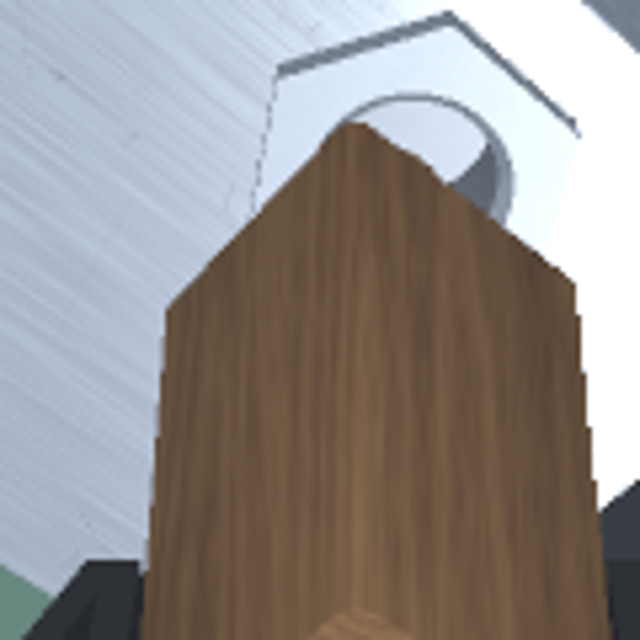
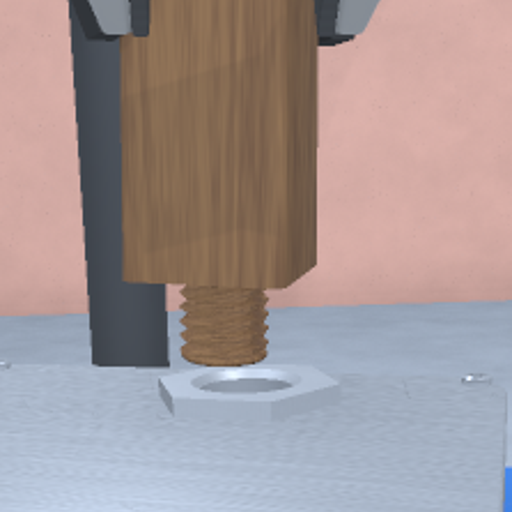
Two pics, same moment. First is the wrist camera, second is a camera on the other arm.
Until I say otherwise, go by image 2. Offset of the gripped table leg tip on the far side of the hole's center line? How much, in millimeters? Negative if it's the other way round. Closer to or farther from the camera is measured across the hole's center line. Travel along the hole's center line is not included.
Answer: -1.4

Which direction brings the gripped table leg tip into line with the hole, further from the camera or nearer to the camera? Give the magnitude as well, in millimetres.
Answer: further, 1.4 mm

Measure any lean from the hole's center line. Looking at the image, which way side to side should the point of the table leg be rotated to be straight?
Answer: Right

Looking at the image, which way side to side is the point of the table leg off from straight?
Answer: Left

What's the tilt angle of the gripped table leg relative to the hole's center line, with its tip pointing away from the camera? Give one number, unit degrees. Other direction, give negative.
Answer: 4

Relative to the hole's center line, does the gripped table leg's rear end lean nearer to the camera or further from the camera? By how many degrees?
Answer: nearer, 4 degrees

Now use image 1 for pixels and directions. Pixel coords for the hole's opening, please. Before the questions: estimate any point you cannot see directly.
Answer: (411, 188)

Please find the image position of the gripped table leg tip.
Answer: (370, 210)

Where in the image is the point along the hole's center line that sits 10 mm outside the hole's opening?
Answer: (413, 240)

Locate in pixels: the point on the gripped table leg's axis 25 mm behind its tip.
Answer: (371, 370)

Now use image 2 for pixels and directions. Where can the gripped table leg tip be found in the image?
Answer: (224, 356)

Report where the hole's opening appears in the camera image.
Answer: (246, 380)

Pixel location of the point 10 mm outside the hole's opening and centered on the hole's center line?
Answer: (244, 325)

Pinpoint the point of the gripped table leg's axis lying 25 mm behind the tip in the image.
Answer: (224, 214)

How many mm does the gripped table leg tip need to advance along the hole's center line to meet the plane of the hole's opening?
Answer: 4.8 mm

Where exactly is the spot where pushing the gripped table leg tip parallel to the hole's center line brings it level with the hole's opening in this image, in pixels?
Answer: (225, 382)

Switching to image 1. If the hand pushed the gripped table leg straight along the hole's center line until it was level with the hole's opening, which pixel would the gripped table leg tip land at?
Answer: (370, 186)

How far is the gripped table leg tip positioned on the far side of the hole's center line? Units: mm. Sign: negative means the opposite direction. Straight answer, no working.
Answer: -0.4
